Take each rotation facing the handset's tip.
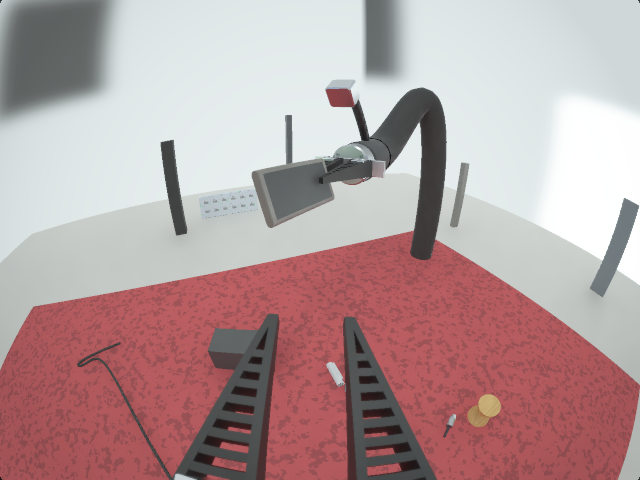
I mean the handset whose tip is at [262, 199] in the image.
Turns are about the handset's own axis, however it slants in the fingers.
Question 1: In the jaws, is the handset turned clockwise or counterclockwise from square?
counterclockwise
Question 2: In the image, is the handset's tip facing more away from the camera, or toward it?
toward
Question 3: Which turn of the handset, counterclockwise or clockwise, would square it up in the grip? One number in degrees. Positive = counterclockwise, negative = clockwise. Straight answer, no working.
-19
